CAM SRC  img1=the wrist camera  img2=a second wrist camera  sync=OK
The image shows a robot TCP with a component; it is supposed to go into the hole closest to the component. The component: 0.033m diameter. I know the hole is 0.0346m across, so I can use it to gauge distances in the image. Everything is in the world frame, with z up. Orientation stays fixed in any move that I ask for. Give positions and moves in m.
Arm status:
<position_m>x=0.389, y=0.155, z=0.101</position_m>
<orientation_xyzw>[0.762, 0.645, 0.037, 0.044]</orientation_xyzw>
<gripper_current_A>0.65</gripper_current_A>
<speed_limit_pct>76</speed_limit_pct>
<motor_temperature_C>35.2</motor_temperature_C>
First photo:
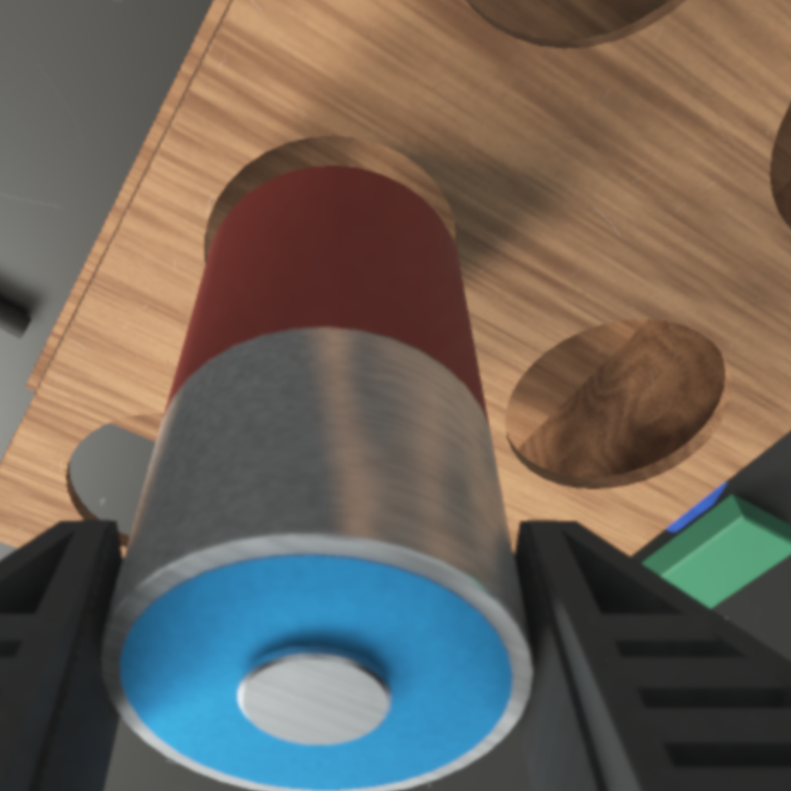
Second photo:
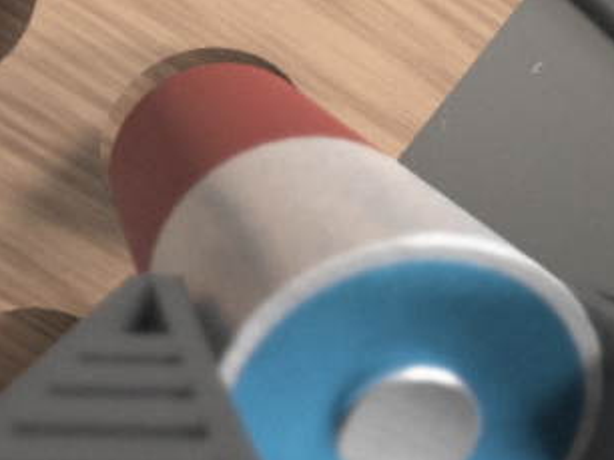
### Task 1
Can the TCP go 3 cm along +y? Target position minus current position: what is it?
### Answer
x=0.000, y=0.030, z=0.000
